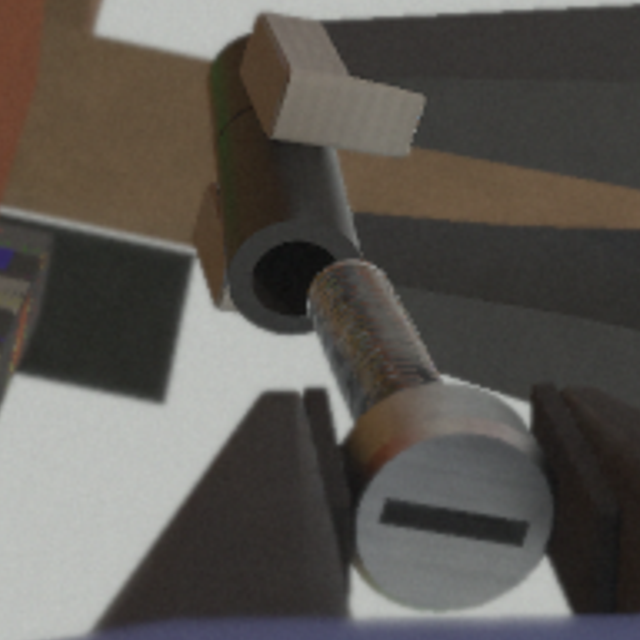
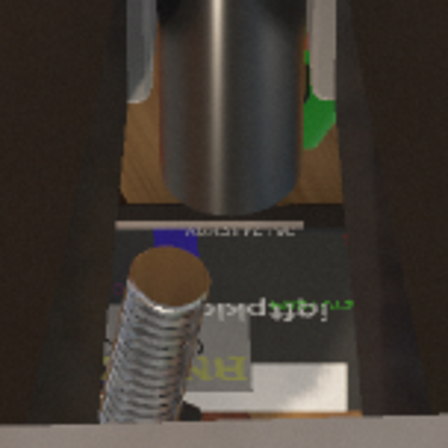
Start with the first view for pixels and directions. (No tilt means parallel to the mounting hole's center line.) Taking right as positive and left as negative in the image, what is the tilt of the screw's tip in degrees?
-5.0°

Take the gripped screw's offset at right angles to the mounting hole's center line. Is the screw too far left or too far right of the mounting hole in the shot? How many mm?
Right, 4.5 mm

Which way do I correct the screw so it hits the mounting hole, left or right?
left

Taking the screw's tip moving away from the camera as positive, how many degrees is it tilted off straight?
9.6°

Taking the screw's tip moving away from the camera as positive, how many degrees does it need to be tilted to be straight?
-9.6°

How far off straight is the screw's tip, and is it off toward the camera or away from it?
9.6°, away from the camera

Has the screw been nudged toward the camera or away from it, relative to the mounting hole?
Toward it
